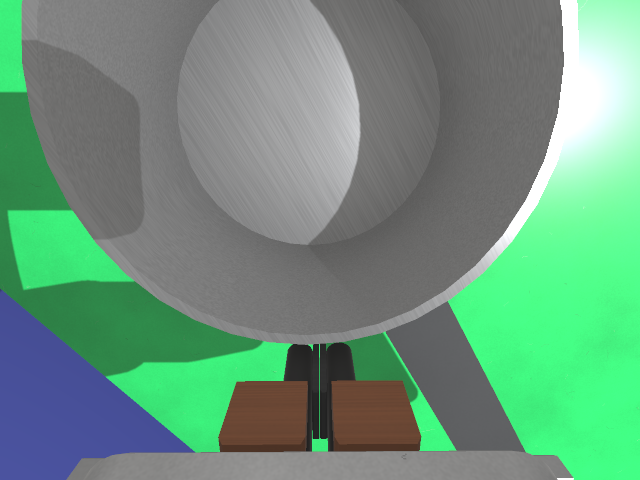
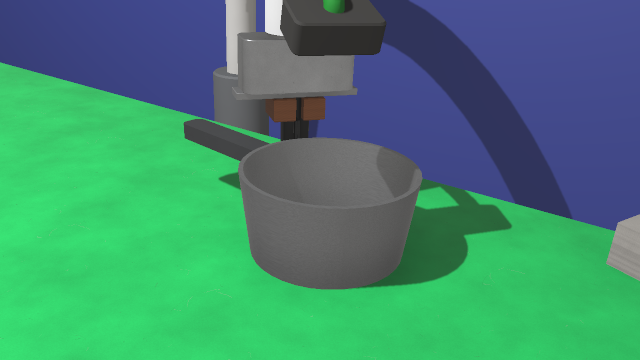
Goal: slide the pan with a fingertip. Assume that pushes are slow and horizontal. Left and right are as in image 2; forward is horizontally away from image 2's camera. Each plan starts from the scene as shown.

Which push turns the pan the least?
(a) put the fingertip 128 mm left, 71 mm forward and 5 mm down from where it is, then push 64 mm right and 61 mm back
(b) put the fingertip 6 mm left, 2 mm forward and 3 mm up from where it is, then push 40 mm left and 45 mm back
(a)

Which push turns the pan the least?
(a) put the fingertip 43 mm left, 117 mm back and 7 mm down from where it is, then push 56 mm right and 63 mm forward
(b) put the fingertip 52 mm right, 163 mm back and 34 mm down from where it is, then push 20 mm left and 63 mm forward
(b)
